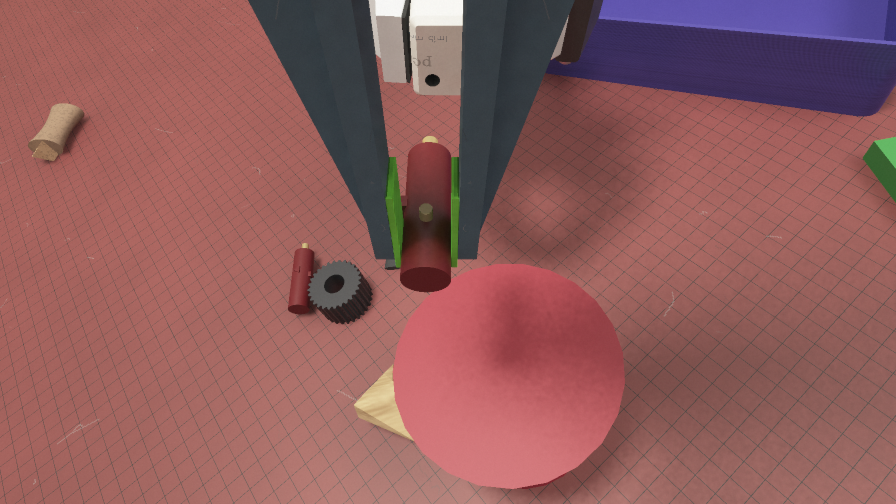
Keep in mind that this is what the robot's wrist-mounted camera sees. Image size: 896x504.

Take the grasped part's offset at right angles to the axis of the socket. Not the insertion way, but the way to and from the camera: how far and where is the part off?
4.0 mm too close to the camera
